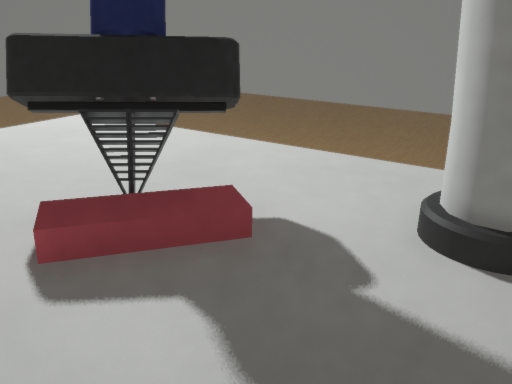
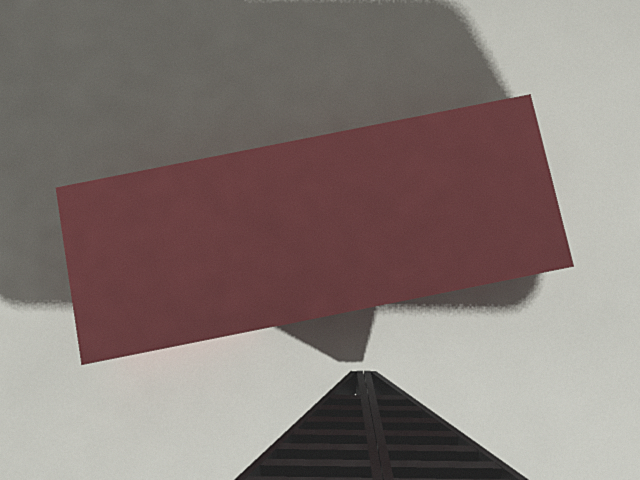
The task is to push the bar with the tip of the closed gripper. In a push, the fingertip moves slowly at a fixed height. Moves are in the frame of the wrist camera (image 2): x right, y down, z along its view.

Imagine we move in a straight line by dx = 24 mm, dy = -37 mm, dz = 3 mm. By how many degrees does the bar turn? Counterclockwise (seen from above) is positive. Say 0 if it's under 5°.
14

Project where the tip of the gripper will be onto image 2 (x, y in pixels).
(452, 238)

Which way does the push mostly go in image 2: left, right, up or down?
up

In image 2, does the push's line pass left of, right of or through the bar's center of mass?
Right of it
